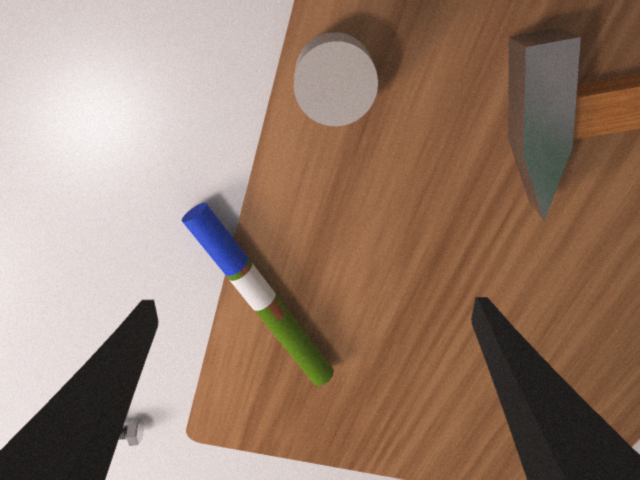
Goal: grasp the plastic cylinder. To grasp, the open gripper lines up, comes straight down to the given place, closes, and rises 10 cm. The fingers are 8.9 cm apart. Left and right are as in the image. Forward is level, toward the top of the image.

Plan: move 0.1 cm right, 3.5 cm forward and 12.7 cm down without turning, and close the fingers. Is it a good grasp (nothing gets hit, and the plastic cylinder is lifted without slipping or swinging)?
Yes.

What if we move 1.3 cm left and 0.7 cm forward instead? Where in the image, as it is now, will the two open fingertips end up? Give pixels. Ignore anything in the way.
(103, 290) and (429, 288)

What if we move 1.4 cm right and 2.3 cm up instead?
(191, 368) and (554, 365)

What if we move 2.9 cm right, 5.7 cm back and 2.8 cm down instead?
(275, 379) and (506, 377)

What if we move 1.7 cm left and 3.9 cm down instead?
(134, 238) and (393, 236)
